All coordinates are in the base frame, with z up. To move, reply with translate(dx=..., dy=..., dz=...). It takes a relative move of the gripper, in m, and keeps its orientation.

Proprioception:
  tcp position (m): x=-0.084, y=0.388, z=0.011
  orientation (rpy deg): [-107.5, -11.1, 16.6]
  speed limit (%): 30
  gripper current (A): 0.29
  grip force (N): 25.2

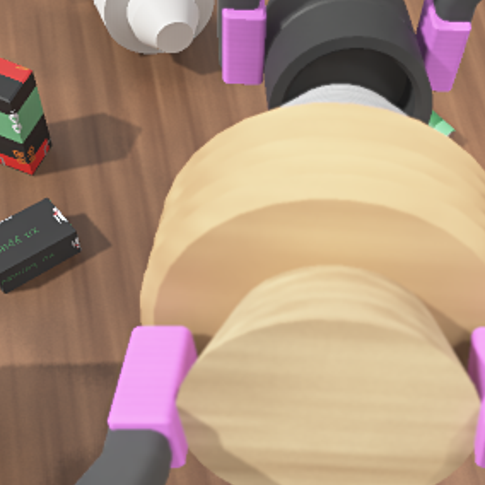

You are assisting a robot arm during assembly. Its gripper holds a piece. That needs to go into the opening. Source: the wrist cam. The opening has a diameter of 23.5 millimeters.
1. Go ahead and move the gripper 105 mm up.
translate(dx=0.000, dy=0.000, dz=0.105)
